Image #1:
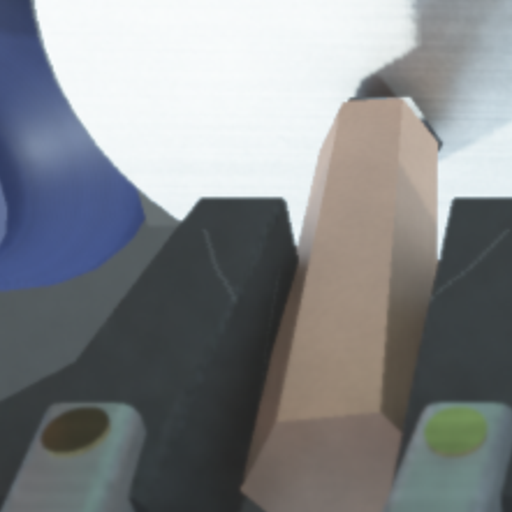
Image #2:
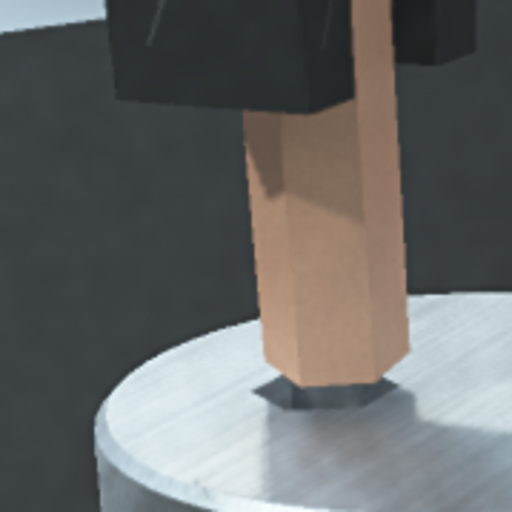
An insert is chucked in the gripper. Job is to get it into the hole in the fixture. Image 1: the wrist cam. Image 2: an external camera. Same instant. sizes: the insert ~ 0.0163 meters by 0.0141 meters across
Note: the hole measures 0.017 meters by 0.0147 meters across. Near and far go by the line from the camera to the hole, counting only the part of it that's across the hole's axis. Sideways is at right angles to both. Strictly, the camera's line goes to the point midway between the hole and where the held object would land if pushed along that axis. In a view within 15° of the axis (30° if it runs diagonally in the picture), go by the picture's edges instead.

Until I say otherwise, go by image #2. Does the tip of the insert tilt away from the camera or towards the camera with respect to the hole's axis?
Away
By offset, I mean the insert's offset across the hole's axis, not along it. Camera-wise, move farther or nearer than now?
Farther
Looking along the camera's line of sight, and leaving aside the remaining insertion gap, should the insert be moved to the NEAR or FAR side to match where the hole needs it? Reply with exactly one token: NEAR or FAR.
FAR
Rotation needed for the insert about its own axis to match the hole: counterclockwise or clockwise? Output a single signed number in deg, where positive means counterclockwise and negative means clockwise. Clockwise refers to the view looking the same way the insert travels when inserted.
-1
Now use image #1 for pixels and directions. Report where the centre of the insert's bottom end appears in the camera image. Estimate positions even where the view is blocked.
(378, 146)
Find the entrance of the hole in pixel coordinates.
(385, 142)
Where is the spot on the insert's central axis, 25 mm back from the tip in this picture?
(367, 240)
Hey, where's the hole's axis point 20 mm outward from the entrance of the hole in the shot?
(357, 221)
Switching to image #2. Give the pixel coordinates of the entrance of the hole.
(325, 388)
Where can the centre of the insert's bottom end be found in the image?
(337, 356)
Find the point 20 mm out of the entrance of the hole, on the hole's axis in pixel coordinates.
(316, 215)
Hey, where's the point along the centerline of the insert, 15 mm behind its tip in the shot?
(328, 232)
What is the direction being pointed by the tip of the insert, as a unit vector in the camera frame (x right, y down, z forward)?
[0.04, 0.89, 0.46]
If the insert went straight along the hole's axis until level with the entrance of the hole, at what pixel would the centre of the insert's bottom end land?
(339, 390)
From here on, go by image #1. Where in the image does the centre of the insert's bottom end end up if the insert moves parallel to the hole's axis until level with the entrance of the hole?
(383, 132)
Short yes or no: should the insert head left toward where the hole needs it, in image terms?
No
